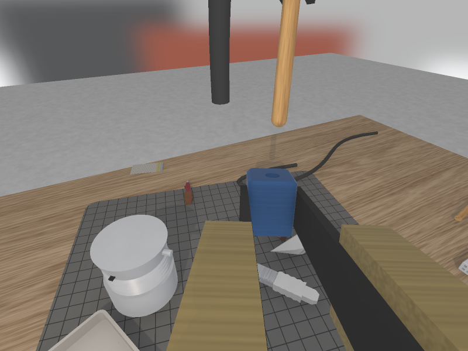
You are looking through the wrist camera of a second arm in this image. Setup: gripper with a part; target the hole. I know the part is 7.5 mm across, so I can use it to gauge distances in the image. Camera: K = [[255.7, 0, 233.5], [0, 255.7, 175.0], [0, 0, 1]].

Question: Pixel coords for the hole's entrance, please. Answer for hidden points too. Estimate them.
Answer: (272,175)

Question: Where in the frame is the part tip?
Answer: (278,127)

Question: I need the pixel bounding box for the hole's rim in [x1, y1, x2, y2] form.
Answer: [264, 173, 280, 177]

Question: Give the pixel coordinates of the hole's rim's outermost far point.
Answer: (272,173)

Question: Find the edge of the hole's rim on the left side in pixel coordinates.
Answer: (264,174)

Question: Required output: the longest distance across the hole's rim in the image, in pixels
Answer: 15 px

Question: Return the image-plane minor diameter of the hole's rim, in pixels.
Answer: 5 px

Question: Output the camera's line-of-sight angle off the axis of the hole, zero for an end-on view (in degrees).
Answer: 73 degrees

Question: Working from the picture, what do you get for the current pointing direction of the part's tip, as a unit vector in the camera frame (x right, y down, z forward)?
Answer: [-0.06, 0.97, 0.25]

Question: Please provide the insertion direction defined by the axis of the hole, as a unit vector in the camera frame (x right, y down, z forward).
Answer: [-0.02, 0.95, 0.30]

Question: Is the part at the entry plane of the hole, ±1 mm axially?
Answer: no

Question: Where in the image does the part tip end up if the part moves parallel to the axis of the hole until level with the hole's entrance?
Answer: (274,175)

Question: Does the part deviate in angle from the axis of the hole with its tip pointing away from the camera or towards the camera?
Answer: towards

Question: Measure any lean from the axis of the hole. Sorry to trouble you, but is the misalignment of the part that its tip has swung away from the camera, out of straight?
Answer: No

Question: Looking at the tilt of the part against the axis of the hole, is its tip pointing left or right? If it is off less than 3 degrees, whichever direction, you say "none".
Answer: none
